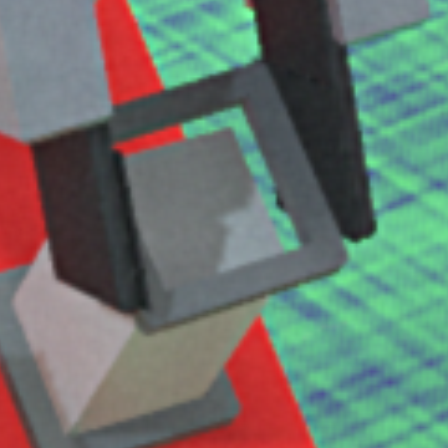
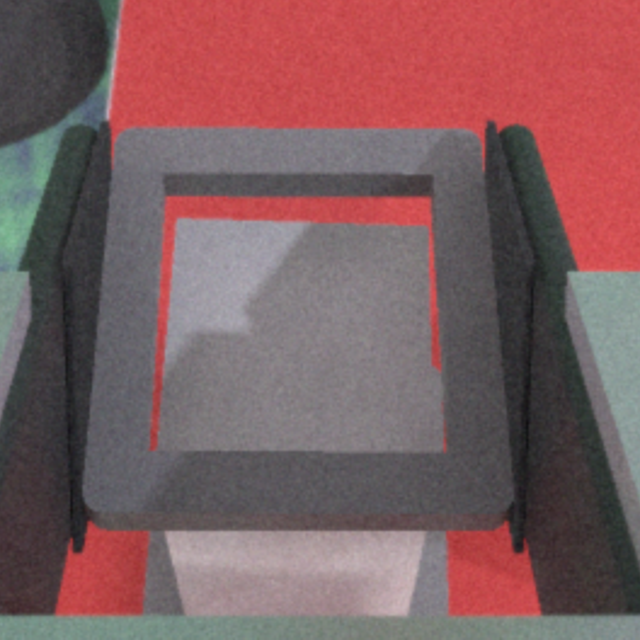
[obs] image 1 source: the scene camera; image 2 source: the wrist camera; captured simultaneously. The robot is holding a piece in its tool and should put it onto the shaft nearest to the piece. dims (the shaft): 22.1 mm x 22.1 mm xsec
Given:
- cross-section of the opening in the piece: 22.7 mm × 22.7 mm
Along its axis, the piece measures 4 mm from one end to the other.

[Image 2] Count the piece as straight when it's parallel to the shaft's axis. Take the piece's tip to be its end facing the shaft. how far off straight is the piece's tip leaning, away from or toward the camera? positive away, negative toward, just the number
-3°
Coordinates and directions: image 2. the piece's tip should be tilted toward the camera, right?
no
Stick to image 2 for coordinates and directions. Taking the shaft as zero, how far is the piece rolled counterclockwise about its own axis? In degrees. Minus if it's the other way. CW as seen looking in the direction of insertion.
2
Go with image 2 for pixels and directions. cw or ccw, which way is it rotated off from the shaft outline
ccw
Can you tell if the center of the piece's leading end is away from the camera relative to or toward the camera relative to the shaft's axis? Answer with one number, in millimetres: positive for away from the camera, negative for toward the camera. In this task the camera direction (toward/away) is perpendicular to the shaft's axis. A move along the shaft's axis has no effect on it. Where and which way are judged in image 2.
0
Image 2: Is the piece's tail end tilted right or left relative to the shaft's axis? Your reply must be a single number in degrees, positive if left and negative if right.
0
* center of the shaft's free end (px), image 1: [189, 216]
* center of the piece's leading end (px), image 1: [199, 202]
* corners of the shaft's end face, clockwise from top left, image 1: [88, 165], [231, 126], [291, 266], [147, 308]
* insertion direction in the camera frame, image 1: [-0.27, 0.46, 0.85]
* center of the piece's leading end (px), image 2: [297, 325]
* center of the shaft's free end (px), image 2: [298, 348]
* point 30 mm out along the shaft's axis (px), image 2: [298, 189]
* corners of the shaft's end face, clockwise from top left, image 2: [176, 218], [428, 225], [435, 494], [153, 485]
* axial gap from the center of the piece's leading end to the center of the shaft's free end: 5 mm
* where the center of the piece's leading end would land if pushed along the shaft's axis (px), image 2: [298, 347]
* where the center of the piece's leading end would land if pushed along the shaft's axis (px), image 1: [190, 216]
